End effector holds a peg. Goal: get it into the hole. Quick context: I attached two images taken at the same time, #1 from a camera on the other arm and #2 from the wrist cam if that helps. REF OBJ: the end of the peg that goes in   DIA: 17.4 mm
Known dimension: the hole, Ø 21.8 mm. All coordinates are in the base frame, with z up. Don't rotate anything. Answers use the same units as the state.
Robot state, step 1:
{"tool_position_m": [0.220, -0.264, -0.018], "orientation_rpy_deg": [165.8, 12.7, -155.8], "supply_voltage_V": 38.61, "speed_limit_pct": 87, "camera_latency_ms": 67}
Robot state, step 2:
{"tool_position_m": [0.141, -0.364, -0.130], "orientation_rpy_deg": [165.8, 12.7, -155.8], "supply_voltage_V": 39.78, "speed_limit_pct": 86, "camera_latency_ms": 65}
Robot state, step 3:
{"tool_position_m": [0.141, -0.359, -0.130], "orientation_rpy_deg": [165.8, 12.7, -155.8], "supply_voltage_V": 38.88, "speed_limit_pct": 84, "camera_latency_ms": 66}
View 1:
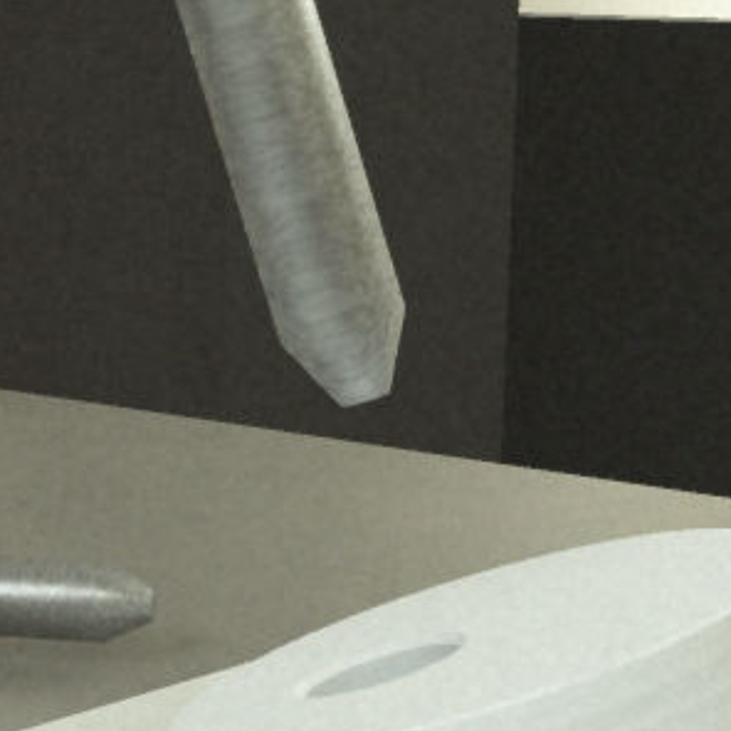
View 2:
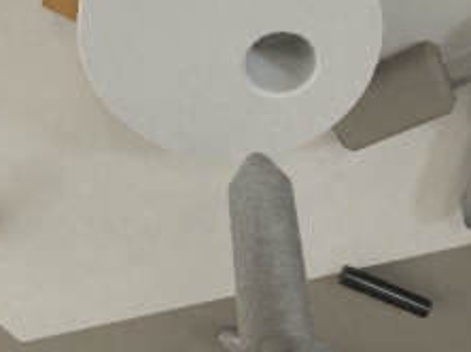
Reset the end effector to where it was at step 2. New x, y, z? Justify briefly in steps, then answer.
Now at [0.141, -0.359, -0.130]
Move by [0.000, -0.005, 0.000]
x: 0.141 + 0.000 = 0.141
y: -0.359 - 0.005 = -0.364
z: -0.130 + 0.000 = -0.130
Answer: [0.141, -0.364, -0.130]
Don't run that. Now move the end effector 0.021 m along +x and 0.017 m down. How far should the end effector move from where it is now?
[0.021, 0.000, -0.017]
